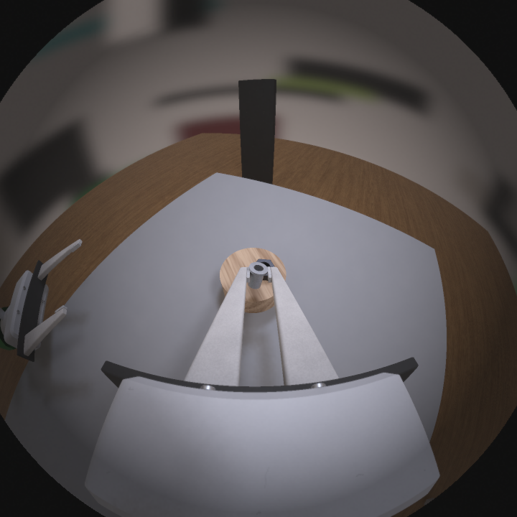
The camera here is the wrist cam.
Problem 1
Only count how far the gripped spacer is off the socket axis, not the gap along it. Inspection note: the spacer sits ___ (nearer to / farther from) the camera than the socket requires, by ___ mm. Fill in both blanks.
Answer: Nearer to, 24.4 mm

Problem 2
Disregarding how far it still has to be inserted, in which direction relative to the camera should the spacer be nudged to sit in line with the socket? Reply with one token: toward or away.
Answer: away

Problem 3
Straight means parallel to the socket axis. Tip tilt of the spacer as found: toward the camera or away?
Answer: As found, the tip is tilted 15° toward the camera.

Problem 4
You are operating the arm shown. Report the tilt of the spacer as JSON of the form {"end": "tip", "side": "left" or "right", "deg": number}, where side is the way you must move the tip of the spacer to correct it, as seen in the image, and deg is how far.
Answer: {"end": "tip", "side": "right", "deg": 11}

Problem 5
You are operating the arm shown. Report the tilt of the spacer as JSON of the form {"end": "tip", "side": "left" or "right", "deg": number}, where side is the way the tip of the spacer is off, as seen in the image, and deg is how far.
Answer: {"end": "tip", "side": "left", "deg": 11}

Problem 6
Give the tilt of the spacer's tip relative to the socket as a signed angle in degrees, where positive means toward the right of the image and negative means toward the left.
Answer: -11°

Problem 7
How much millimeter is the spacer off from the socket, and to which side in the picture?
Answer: 8.3 mm to the left
